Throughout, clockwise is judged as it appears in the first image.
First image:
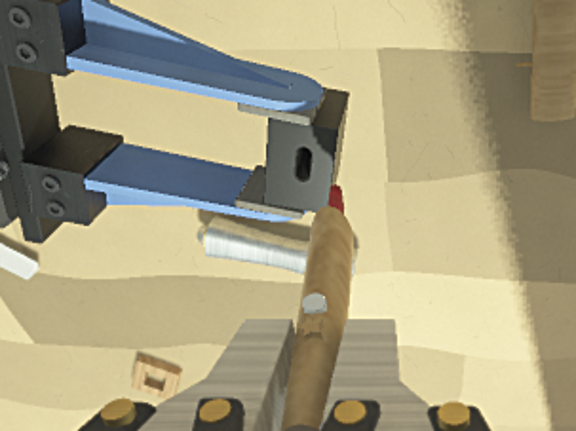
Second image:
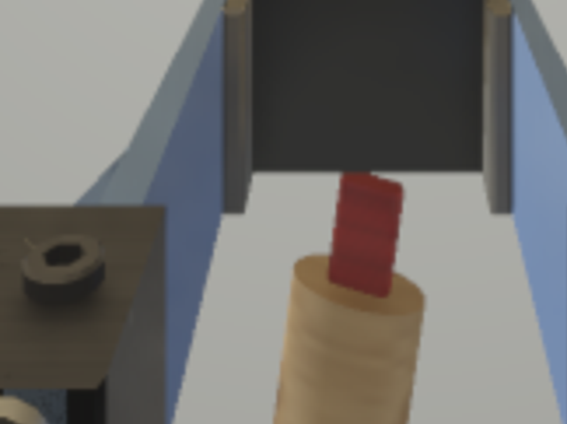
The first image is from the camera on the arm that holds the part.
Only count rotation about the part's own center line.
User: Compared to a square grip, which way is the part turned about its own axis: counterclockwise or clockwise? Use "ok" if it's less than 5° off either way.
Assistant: ok
